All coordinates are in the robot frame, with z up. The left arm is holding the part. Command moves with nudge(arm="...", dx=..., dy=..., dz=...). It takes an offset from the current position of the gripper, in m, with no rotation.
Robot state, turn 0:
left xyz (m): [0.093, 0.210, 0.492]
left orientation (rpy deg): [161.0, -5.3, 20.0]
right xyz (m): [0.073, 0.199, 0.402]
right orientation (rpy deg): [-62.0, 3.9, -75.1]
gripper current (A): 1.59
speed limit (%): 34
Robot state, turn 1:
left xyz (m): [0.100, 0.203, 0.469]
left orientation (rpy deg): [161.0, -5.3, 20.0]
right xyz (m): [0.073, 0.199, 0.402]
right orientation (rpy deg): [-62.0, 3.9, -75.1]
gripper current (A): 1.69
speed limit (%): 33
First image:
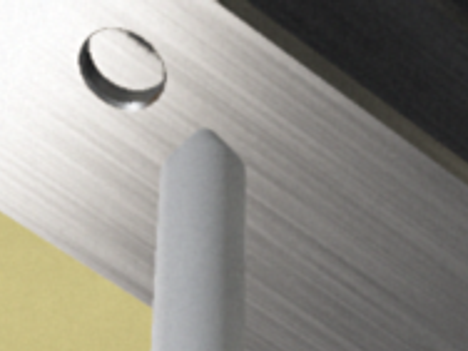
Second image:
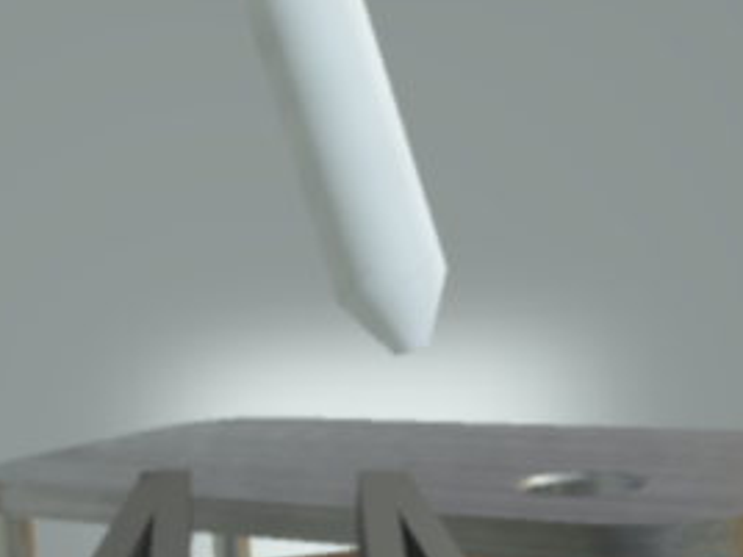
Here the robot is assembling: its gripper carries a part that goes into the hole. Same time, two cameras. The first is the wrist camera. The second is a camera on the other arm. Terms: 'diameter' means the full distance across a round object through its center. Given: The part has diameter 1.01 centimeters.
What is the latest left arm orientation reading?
[161.0, -5.3, 20.0]
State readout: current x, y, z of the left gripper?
[0.100, 0.203, 0.469]
